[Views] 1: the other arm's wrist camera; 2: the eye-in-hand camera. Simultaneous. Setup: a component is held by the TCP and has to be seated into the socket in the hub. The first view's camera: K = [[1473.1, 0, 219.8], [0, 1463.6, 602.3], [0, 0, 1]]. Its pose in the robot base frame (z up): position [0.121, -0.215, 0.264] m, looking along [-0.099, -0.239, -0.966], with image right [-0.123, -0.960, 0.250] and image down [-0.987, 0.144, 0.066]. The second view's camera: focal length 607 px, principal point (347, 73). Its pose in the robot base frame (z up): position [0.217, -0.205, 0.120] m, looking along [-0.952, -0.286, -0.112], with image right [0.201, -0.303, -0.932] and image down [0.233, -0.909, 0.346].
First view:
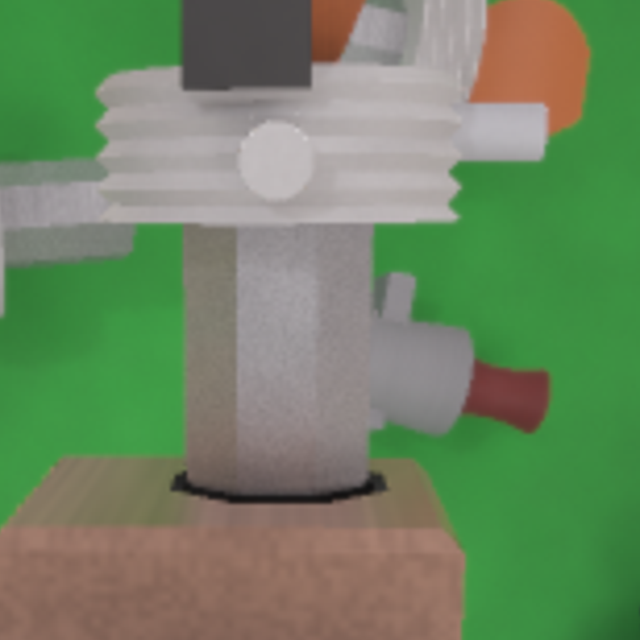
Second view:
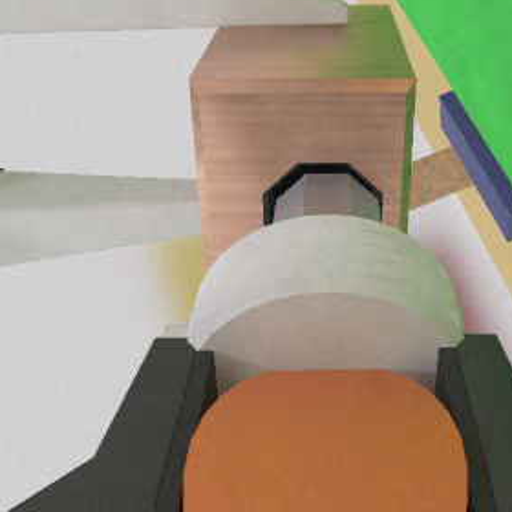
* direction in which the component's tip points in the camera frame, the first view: [0.01, 0.96, 0.28]
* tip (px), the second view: (327, 214)
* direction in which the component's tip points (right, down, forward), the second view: [-0.03, -0.36, 0.93]
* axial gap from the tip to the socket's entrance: 0.0002 m
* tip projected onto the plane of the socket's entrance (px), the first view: (276, 480)
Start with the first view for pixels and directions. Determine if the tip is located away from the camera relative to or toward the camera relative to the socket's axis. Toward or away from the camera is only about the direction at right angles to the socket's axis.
away
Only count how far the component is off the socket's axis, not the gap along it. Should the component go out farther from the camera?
No
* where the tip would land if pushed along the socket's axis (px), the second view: (327, 214)
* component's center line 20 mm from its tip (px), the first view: (277, 279)
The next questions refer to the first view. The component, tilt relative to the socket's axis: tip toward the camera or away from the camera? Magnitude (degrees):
0.0°
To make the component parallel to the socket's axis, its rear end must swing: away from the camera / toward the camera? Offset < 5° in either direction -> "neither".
neither
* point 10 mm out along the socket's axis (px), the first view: (279, 383)
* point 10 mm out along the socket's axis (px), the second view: (322, 249)
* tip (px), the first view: (276, 478)
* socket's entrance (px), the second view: (323, 215)
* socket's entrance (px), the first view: (278, 481)
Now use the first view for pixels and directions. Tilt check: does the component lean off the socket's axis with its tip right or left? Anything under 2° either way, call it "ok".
ok
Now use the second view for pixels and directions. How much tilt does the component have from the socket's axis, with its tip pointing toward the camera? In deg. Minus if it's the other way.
-0.1
